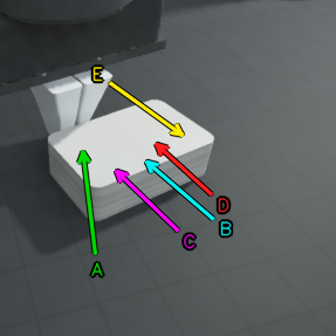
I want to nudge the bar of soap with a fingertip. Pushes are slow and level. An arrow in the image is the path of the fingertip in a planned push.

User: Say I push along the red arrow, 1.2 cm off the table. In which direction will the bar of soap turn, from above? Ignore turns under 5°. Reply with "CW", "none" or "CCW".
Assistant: CCW
